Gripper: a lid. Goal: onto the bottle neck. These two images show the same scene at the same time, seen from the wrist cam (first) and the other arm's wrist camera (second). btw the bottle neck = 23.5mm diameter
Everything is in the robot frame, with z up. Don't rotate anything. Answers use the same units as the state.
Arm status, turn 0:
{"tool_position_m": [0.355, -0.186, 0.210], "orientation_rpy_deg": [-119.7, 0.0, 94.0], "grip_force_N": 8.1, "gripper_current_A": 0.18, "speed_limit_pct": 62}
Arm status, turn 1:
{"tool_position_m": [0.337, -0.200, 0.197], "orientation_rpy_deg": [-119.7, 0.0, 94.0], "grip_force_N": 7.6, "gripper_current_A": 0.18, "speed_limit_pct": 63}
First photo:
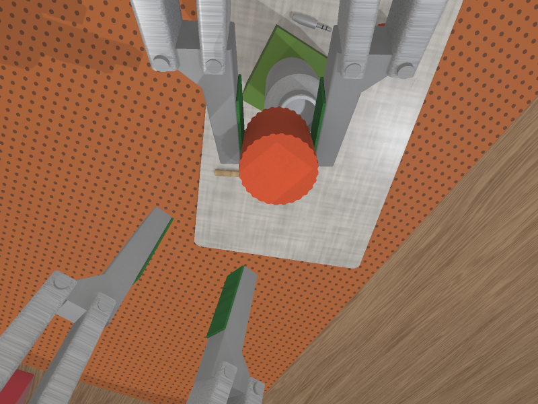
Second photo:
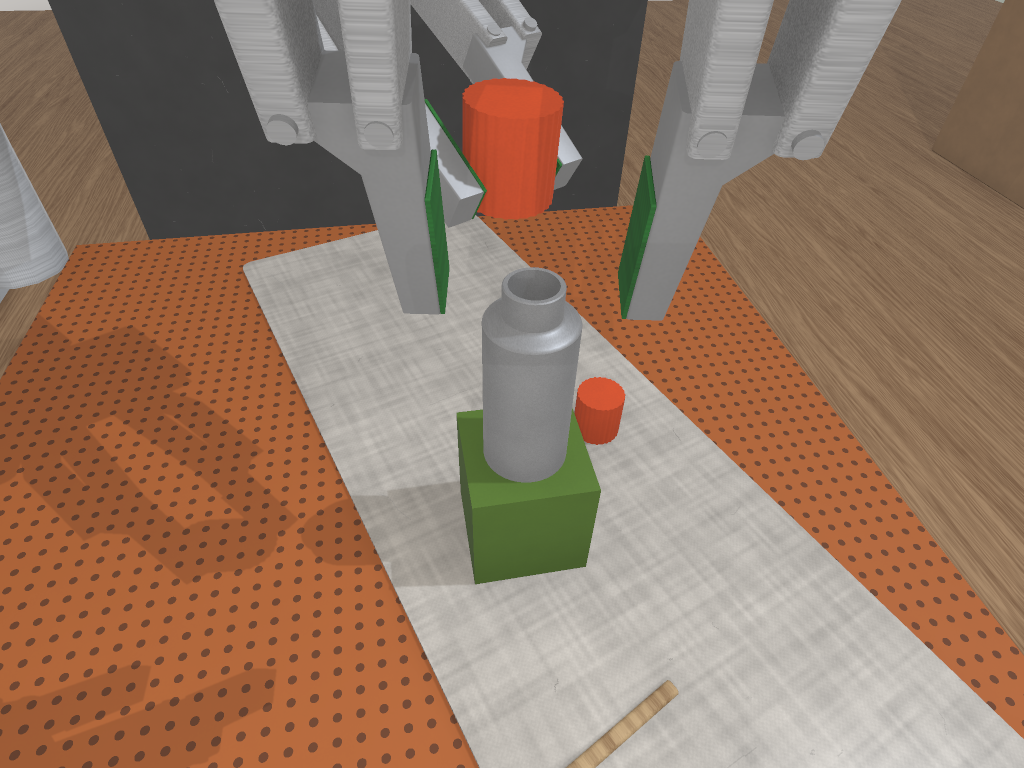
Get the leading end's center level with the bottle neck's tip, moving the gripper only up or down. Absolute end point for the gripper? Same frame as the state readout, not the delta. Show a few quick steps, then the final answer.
Now at [0.337, -0.200, 0.197]
Move by [0.000, 0.000, -0.038]
x: 0.337 + 0.000 = 0.337
y: -0.200 + 0.000 = -0.200
z: 0.197 - 0.038 = 0.159
=> [0.337, -0.200, 0.159]
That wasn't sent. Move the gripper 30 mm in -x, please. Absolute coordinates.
[0.307, -0.200, 0.197]
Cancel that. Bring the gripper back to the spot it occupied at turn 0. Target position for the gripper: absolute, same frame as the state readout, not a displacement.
[0.355, -0.186, 0.210]
